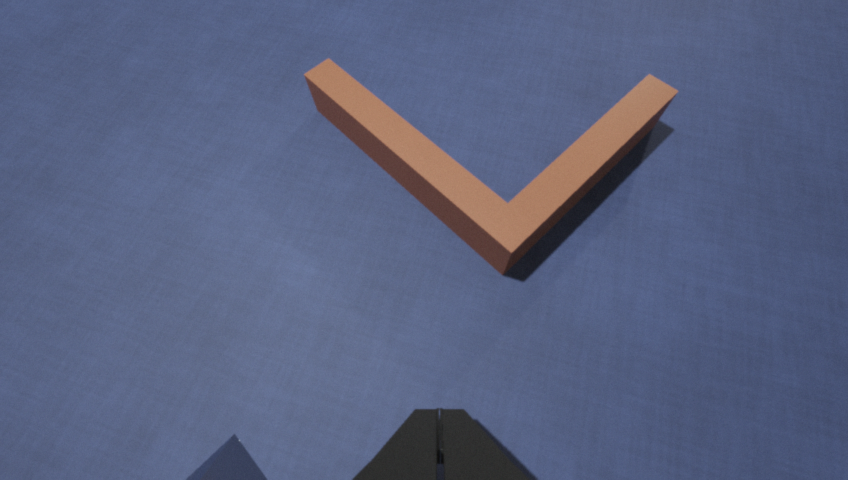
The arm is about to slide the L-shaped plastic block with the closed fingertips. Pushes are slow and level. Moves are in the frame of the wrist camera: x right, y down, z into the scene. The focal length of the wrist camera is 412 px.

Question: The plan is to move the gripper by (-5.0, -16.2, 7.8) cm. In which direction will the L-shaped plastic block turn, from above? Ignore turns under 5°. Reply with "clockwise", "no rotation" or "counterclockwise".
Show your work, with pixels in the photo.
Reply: The push goes from (439, 413) to (342, 55).
In the photo, it goes mostly up.
The center of mass is at (485, 160).
The push's line passes left of the center of mass.
Pushing up, left of the center of mass, turns it clockwise.
Answer: clockwise

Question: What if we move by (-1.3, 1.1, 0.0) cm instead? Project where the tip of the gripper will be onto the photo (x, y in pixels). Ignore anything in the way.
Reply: (403, 444)

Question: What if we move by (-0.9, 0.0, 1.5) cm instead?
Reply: (413, 397)
